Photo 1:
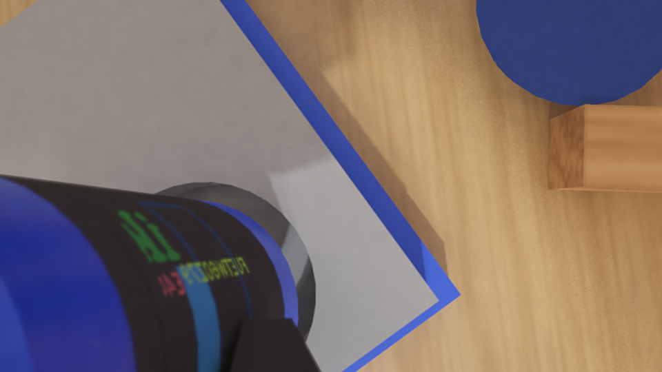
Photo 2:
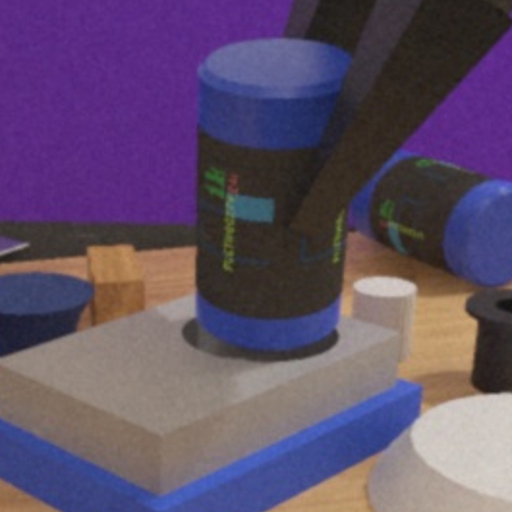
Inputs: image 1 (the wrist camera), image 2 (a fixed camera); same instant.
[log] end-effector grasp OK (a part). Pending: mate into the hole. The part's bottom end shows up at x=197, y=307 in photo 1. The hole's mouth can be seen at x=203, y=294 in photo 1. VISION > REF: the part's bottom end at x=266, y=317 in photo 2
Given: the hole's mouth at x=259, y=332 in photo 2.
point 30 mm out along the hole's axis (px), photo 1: x=154, y=324
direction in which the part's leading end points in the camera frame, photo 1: [0.19, 0.08, 0.98]
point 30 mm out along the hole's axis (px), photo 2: x=264, y=227
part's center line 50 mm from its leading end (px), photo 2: x=275, y=146
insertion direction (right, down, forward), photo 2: [0.02, 0.92, 0.40]
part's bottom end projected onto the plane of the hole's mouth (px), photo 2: x=266, y=332
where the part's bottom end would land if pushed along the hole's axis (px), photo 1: x=202, y=303
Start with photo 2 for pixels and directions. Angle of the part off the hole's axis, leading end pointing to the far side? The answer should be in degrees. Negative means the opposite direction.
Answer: 10.2
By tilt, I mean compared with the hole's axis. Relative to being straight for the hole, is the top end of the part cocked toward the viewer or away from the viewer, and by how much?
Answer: Toward the viewer, 10.2°
